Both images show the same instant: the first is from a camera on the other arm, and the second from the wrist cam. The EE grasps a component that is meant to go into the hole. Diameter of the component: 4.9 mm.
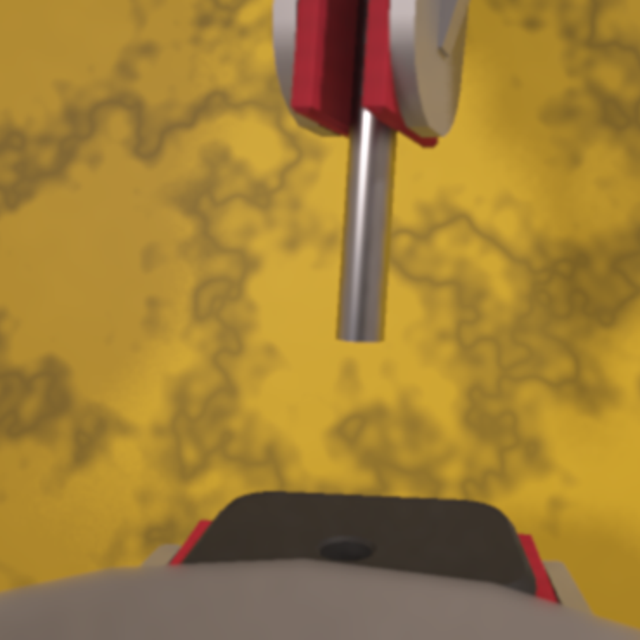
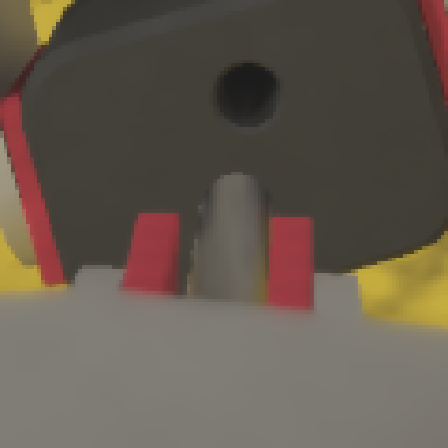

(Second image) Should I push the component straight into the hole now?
Yes. It's lined up and straight, so slide it straight in.
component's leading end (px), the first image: [359, 339]
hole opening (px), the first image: [346, 548]
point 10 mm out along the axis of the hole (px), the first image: [353, 444]
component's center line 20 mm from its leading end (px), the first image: [372, 141]
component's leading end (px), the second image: [236, 210]
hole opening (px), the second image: [248, 97]
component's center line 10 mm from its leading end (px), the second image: [228, 284]
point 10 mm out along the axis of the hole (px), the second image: [243, 147]
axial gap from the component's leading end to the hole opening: 20 mm
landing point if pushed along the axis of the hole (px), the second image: [248, 97]
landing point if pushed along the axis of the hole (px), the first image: [346, 548]
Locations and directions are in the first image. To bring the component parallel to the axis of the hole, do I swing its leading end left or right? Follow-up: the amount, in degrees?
0.0°
